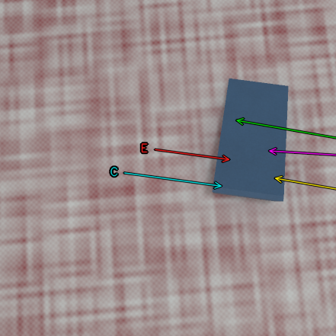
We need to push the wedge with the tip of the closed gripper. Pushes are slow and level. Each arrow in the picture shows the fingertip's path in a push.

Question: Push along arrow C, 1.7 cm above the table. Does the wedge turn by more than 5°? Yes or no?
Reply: Yes

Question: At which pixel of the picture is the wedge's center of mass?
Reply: [250, 152]
